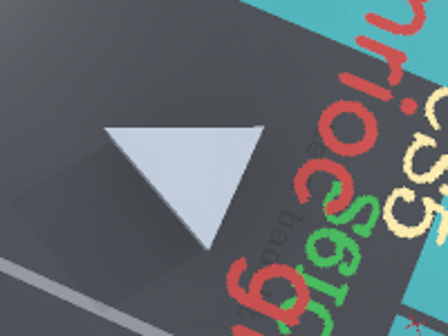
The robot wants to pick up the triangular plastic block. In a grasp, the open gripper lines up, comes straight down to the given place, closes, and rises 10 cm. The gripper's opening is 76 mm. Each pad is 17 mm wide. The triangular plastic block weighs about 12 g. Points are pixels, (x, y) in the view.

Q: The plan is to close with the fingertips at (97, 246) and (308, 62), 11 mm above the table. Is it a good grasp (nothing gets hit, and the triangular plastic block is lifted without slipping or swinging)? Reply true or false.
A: true
